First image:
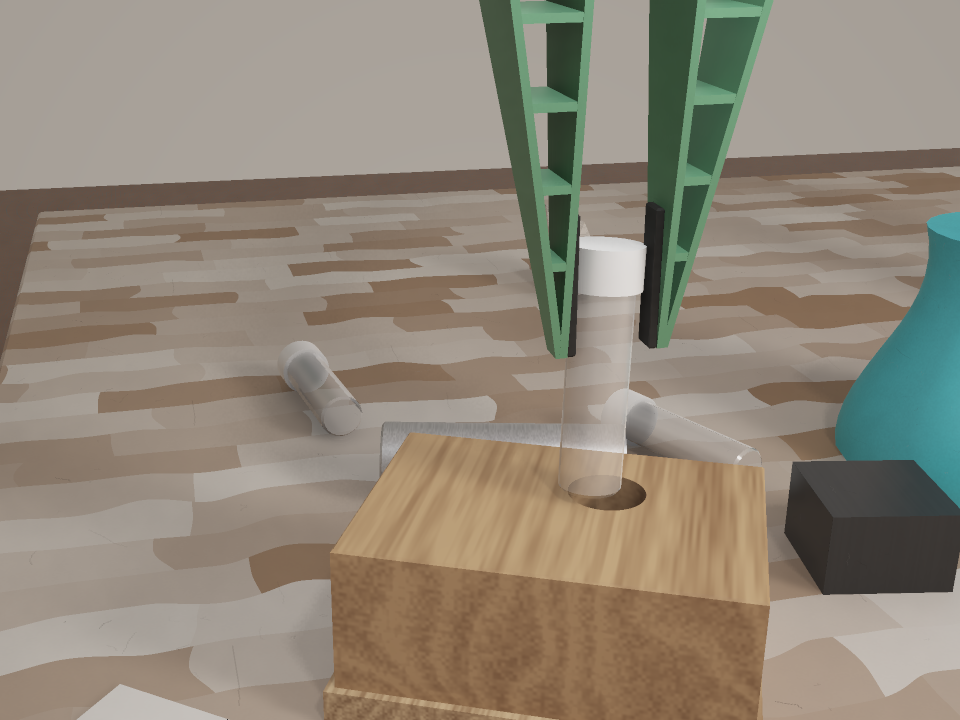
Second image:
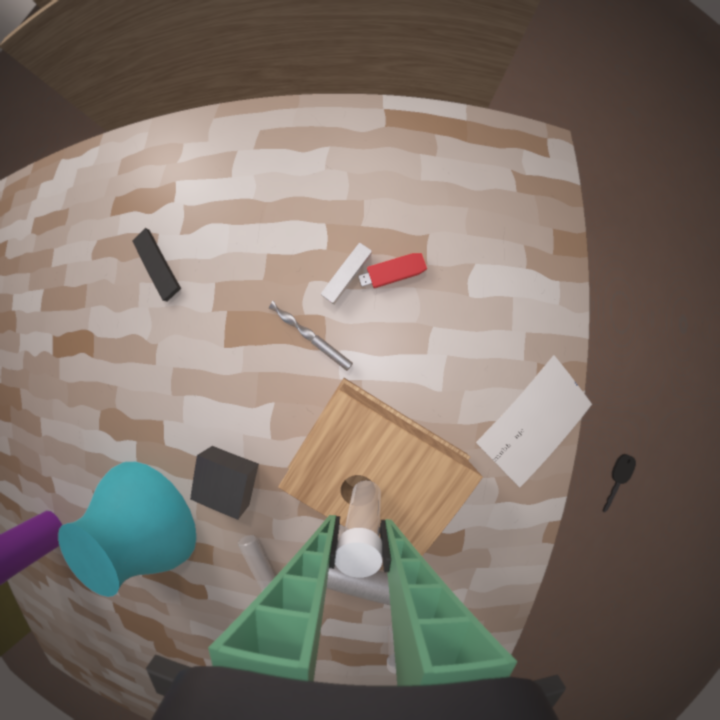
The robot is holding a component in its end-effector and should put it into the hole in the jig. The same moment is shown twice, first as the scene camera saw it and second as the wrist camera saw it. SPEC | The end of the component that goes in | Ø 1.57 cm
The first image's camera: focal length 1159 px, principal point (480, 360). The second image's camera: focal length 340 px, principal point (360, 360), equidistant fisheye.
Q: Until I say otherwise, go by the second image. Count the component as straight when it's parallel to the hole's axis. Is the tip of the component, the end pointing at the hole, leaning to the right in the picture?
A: Yes

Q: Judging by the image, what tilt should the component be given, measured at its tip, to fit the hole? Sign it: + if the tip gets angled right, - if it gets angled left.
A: -3°

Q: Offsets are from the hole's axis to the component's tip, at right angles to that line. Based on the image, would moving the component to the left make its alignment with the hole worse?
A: No

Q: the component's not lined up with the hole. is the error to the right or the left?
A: to the right

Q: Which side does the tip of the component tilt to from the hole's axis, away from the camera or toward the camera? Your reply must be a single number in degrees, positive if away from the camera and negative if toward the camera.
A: -4

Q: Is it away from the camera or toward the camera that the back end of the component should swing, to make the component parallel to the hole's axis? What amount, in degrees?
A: toward, 4 deg
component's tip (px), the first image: (589, 487)
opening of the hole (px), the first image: (606, 492)
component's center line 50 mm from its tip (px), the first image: (603, 290)
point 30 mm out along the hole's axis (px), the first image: (613, 380)
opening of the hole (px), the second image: (357, 490)
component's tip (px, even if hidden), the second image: (366, 492)
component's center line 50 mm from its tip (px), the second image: (360, 544)
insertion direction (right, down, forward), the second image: [0.03, -0.03, 1.00]
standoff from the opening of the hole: 0.2 cm
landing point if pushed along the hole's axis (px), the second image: (366, 490)
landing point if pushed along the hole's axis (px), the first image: (588, 495)
